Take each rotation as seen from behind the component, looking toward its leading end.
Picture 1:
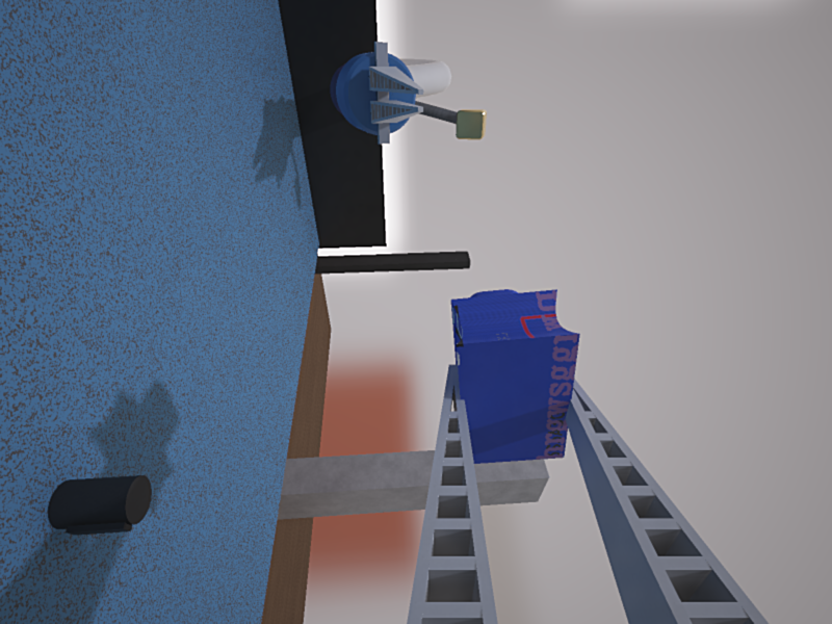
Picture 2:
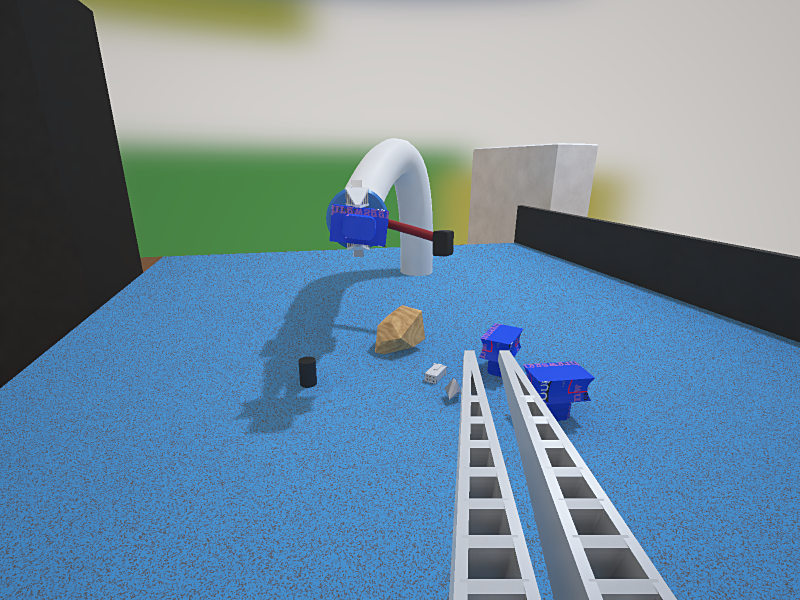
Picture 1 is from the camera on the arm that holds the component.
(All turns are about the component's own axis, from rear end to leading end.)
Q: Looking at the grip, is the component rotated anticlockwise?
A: yes

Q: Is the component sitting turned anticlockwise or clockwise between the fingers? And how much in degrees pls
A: anticlockwise, 6°
